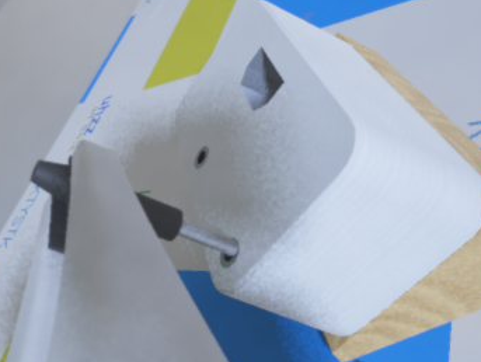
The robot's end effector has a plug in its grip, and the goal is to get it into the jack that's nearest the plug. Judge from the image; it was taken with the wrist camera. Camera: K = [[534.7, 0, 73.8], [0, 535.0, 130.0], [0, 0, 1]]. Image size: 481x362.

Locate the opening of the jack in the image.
[229, 252]
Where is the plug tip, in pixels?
[235, 249]
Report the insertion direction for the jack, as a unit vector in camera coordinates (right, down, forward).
[0.90, 0.38, 0.21]
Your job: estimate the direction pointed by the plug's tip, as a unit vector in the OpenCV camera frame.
[0.90, 0.38, 0.21]
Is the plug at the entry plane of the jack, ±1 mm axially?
yes
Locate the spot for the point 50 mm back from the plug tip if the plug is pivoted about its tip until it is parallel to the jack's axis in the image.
[56, 179]
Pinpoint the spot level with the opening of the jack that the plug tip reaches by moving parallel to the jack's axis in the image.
[235, 249]
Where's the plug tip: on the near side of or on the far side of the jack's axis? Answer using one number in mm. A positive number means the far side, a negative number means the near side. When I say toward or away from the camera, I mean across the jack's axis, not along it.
-2
